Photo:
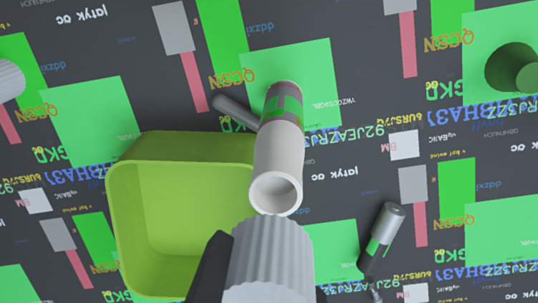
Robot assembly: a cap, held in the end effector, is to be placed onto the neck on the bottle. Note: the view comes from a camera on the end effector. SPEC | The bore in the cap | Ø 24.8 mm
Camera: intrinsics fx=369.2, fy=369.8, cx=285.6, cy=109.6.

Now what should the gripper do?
It's lined up and straight, so push it straight on.
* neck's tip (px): [275, 195]
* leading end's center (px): [269, 249]
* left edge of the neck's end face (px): [249, 193]
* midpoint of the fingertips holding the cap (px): [268, 264]
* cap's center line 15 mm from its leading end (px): [265, 284]
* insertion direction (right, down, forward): [0.03, -0.37, 0.93]
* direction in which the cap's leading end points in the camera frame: [0.03, -0.37, 0.93]
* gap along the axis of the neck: 32 mm
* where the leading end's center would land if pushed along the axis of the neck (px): [274, 195]
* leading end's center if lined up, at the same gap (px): [270, 249]
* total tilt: 0.2°
